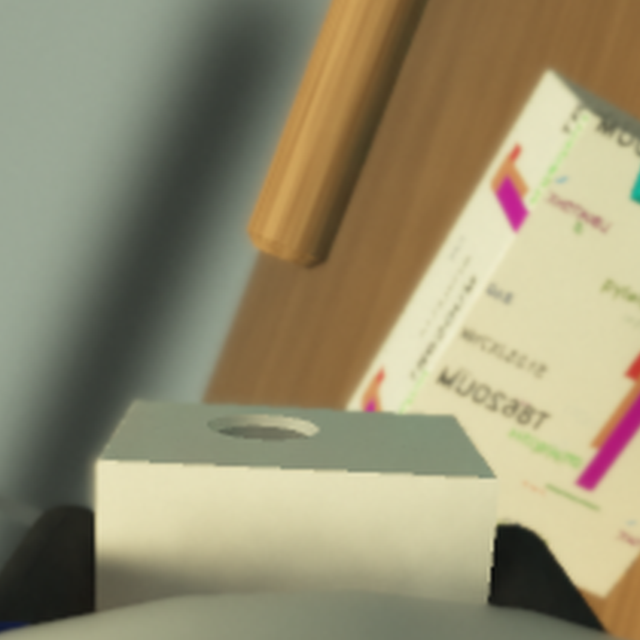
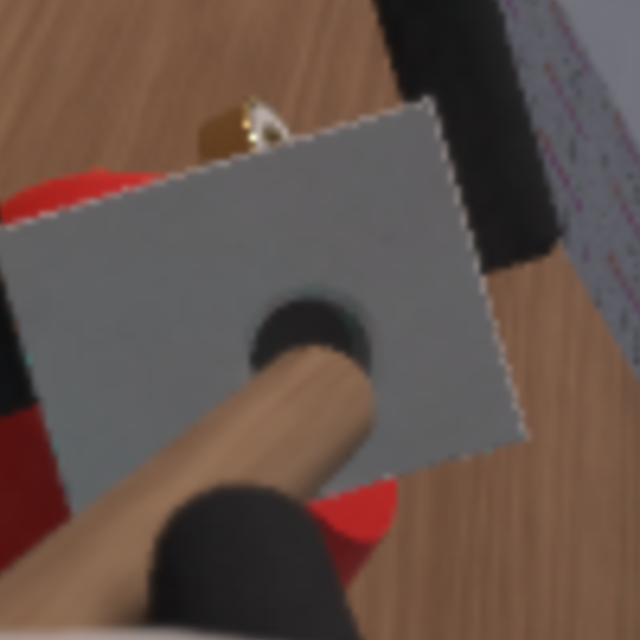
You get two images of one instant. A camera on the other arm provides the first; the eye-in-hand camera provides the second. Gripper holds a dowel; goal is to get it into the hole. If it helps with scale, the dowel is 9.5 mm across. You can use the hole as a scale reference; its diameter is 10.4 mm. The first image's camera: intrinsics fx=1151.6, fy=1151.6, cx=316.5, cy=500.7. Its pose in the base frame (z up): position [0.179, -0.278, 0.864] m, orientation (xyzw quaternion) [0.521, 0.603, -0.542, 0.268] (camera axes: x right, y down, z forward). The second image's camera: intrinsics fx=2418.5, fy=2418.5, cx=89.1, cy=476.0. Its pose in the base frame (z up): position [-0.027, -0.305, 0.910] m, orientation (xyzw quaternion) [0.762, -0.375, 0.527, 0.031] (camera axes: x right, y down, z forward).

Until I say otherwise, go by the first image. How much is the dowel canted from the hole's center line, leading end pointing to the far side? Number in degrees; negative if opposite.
-5
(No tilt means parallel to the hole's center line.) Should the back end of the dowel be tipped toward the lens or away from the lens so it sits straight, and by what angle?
Toward the lens, 5°
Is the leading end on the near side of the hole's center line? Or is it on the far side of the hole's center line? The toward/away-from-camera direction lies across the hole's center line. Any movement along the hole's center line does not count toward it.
far side
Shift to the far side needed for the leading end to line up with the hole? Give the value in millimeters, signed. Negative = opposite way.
-3
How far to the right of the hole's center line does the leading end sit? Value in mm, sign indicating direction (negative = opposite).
1
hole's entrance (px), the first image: (262, 426)
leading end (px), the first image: (281, 258)
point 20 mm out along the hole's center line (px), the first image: (270, 244)
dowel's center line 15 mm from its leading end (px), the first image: (332, 125)
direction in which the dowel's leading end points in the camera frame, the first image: [-0.37, 0.91, 0.18]
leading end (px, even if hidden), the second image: (319, 403)
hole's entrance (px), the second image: (311, 358)
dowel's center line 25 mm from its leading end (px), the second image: (235, 479)
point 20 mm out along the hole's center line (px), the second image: (326, 366)
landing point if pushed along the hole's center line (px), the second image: (306, 392)
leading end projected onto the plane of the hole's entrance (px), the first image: (274, 422)
